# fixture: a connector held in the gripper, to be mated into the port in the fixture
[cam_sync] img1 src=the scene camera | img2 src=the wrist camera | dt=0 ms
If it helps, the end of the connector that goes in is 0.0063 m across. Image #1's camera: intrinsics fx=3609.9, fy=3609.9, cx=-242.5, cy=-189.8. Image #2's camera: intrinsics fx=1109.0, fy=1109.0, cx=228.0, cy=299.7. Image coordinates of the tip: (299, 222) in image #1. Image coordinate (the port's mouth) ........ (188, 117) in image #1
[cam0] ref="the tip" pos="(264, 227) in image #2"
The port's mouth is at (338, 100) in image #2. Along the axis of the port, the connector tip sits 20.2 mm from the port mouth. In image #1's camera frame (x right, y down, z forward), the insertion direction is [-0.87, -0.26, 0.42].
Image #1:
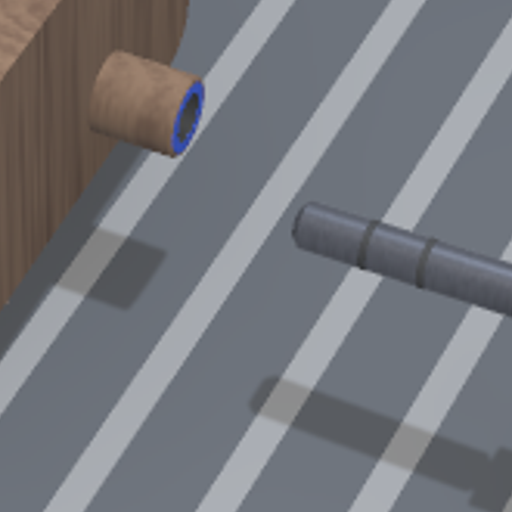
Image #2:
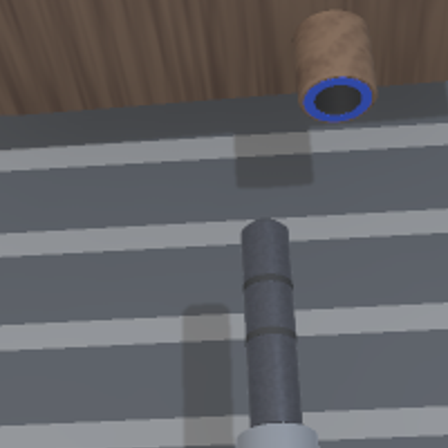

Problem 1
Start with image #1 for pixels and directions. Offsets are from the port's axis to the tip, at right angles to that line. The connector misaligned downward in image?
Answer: Yes

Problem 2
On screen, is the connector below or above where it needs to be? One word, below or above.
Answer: below

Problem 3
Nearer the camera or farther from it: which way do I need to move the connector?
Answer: Farther from it.

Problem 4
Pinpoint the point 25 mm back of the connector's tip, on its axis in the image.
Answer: (491, 283)

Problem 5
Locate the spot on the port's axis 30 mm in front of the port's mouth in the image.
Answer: (407, 189)

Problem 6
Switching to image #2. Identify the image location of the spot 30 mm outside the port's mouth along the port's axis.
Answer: (357, 286)

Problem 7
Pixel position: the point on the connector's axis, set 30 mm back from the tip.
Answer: (277, 439)

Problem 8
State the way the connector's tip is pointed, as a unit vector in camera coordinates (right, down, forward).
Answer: [-0.03, -0.87, 0.50]

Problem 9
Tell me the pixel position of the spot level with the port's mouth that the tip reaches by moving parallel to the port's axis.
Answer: (256, 106)

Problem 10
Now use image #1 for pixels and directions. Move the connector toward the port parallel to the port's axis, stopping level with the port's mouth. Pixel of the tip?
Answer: (150, 172)

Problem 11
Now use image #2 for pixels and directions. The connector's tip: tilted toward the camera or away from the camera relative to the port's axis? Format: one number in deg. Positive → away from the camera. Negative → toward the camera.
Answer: 1

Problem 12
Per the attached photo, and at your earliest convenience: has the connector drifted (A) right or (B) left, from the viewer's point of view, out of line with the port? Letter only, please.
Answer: B
